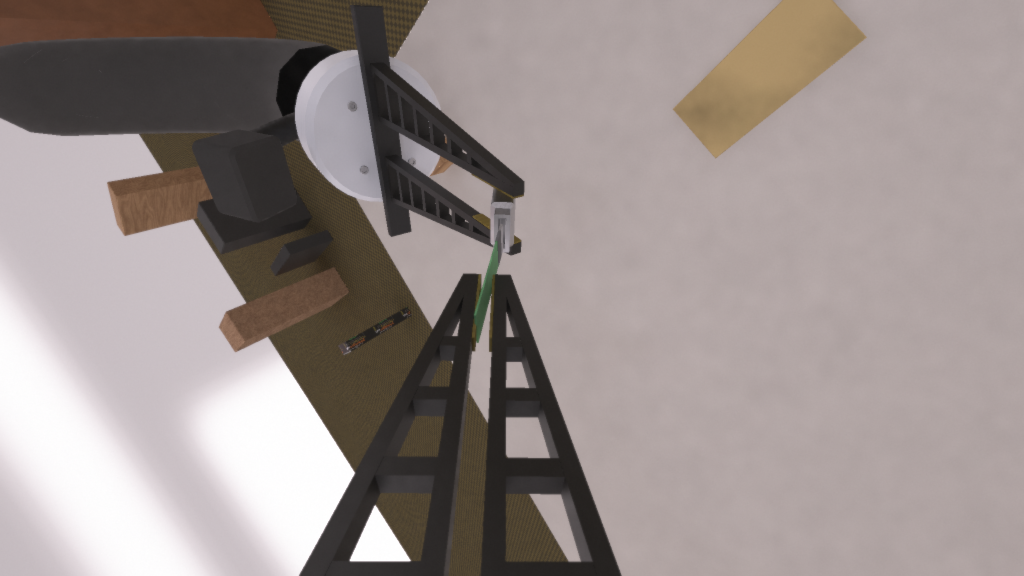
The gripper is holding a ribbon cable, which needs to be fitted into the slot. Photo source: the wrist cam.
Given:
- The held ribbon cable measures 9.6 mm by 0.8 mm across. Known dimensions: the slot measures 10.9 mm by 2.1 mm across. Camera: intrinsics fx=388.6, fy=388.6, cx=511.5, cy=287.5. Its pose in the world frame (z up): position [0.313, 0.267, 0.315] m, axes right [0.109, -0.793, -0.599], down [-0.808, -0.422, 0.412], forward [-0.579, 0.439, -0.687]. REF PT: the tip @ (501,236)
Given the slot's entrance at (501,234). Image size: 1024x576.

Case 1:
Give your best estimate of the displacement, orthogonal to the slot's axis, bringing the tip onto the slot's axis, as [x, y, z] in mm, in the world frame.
[-0.5, 0.0, 0.0]

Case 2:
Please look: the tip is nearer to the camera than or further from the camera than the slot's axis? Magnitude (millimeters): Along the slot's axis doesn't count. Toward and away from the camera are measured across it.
nearer, 0.5 mm

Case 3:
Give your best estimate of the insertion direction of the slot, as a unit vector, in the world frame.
[0.00, 0.59, -0.81]

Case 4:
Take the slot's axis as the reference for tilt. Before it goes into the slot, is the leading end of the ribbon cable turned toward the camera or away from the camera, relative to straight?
toward

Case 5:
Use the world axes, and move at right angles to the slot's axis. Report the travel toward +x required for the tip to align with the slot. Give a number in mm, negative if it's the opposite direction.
-0.5

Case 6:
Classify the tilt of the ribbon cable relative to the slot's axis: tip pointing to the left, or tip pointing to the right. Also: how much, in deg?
right, 6°

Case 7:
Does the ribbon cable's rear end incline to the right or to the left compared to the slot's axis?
left

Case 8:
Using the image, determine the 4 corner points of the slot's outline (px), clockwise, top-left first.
(498,219), (505,219), (504,248), (498,248)

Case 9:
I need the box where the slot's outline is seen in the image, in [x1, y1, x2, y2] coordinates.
[498, 219, 505, 248]

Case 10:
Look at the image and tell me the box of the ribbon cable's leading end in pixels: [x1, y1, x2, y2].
[500, 223, 503, 248]

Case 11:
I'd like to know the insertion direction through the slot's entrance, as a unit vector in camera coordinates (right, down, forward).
[0.02, -0.58, 0.81]

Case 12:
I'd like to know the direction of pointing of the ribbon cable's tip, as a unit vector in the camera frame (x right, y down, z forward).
[0.13, -0.64, 0.76]

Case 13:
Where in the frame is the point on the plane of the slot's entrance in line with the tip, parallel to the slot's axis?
(502,232)

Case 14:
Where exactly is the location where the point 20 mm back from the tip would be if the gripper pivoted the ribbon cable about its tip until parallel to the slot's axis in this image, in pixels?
(499,269)
